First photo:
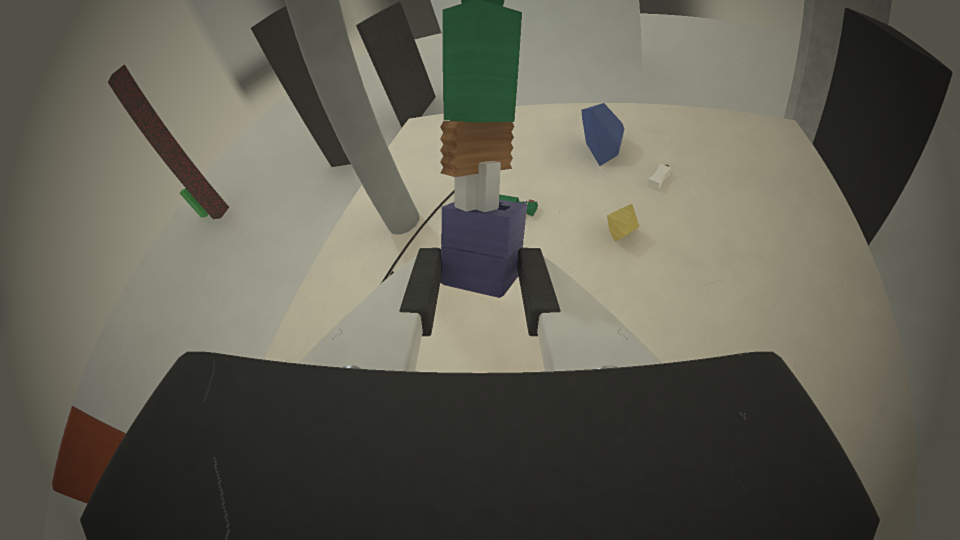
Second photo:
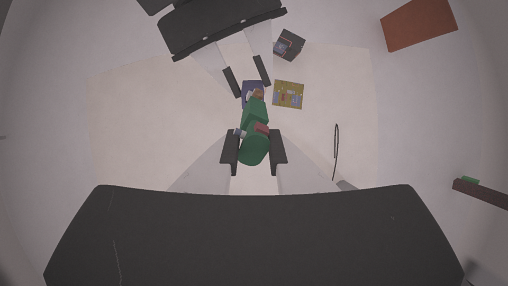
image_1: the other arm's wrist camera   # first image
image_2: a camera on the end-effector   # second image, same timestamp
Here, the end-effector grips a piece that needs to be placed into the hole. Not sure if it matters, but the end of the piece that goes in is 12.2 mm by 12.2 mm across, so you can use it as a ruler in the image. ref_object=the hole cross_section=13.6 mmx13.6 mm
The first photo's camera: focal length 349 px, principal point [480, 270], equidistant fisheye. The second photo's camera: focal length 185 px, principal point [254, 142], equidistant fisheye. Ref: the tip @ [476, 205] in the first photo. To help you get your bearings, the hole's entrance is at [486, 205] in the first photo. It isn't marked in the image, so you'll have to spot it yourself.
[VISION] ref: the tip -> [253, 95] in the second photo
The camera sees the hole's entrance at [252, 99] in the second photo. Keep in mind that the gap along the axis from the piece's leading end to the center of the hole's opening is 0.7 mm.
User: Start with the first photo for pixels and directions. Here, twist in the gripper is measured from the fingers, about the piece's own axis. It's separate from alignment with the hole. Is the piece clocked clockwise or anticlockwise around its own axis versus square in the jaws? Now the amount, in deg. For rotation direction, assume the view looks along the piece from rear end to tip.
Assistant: Clockwise, 26.4°
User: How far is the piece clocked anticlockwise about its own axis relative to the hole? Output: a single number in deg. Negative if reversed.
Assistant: -26.4
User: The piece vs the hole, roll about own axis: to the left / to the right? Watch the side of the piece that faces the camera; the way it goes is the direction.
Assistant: Left
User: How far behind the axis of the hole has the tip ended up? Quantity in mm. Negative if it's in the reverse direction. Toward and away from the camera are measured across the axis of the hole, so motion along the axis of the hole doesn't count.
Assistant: -4
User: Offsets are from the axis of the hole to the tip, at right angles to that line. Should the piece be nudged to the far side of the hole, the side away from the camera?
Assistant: Yes
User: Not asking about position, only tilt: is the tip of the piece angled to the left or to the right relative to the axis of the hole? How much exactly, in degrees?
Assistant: Right, 1.4°
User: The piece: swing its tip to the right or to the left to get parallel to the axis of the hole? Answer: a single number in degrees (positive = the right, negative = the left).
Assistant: -1.4
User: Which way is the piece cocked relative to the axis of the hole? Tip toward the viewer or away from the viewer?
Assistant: Away
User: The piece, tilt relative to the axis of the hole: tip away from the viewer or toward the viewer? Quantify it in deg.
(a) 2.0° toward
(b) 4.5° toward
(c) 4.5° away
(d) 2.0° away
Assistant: c
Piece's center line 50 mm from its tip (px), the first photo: [481, 26]
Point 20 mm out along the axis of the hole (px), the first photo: [490, 137]
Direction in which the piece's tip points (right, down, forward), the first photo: [-0.03, 0.89, 0.46]
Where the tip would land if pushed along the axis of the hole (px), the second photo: [253, 94]
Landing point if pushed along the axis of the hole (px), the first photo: [476, 207]
